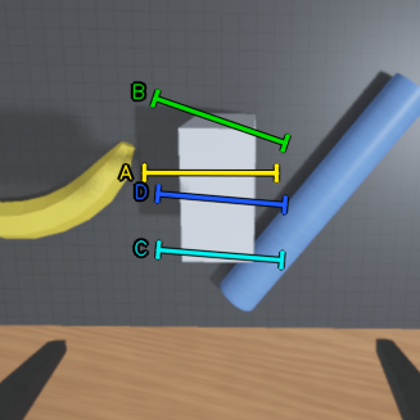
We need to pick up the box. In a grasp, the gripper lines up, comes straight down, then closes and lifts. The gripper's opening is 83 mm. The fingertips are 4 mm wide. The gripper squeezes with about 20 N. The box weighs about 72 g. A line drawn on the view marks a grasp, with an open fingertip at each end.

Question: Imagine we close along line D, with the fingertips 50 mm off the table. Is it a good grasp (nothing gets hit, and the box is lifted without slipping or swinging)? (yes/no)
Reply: yes
